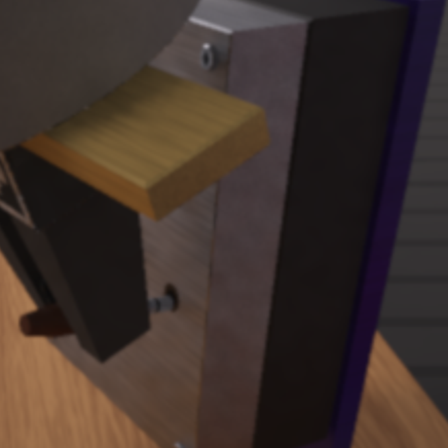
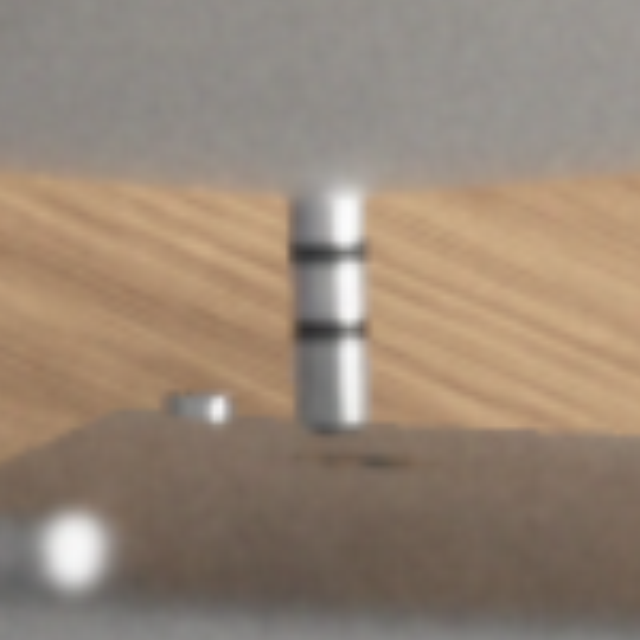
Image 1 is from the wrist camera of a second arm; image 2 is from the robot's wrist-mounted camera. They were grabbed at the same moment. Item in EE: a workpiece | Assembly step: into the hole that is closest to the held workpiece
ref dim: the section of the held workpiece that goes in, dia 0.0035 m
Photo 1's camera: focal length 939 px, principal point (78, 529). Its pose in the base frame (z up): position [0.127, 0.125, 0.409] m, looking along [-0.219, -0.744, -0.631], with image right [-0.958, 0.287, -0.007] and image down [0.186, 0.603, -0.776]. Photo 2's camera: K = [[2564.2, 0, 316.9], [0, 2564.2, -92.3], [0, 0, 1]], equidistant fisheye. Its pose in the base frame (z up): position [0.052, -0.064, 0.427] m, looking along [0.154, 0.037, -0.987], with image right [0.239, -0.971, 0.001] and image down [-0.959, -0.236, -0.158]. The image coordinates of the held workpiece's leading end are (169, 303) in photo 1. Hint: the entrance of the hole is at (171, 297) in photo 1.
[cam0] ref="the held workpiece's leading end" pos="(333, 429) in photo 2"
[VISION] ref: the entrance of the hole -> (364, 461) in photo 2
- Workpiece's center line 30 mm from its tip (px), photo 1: (62, 319)
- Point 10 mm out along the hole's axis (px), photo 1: (135, 306)
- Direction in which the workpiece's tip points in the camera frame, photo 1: [0.84, -0.24, 0.49]
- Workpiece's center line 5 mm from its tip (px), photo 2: (329, 320)
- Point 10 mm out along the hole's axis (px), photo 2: (376, 240)
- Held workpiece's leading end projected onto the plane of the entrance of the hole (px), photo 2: (331, 458)
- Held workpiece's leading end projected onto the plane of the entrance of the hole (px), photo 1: (174, 302)
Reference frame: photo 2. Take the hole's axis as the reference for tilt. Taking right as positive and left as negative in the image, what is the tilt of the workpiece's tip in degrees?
5°
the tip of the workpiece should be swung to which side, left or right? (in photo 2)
left
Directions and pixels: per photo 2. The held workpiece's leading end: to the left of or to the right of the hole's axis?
Left
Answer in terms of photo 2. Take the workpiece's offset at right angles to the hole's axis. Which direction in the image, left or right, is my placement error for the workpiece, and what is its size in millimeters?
Left, 1 mm
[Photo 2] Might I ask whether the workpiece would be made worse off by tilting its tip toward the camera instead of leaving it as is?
No
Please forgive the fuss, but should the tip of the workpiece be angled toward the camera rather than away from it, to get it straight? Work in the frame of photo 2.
Yes
